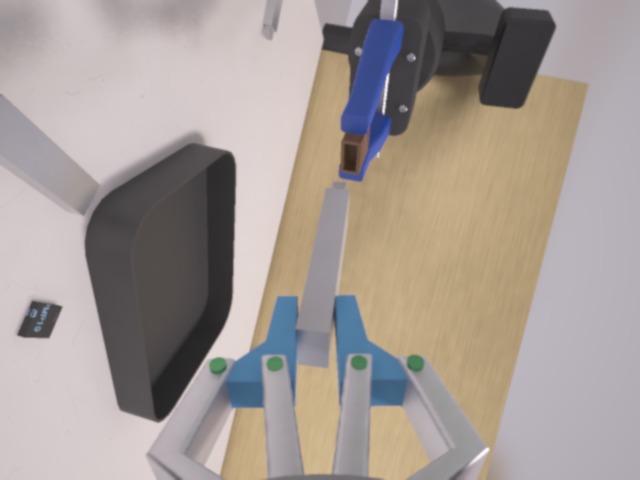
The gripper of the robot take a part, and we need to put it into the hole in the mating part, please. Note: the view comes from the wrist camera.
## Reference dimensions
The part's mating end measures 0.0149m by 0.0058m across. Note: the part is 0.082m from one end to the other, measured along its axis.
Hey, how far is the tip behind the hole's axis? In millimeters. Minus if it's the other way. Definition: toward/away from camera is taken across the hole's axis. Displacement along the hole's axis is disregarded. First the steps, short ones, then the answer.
Tip at (339, 194), hole at (350, 158)
Gap along the axis ≈ 28.0 mm
Pushed straight in, it lands at (353, 160)
Its miss has a component of 0.9 px away from the viewer
Scale that way ≈ 1.63 px/mm
Offset = 0.9 / 1.63 = 0.6 mm
=> 0.6

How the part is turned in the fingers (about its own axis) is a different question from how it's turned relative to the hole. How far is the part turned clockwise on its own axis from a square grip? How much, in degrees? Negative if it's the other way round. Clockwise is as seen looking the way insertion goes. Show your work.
Across its tip, its midline runs from (333, 194) to (345, 195)
Square in the fingers, that would run from (333, 194) to (345, 195)
So it's rolled about 0°
=> 0

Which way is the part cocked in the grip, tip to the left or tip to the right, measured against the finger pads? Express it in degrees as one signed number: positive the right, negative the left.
9

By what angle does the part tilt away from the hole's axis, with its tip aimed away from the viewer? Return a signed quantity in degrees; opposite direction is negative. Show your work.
Tip at (339, 194)
50 mm back along its center line: (325, 274)
If it were straight, that would be at (305, 276)
The difference has a component of 8.4 px toward the viewer
At about 1.61 px/mm, that's 8.4 / 1.61 = 5.2 mm
Its rear end leans asin(5.2 / 50) = 6° that way, so its tip points away from the viewer
=> 6

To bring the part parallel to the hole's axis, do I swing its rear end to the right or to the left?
left
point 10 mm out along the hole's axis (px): (345, 169)
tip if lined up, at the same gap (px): (335, 192)
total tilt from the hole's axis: 10°
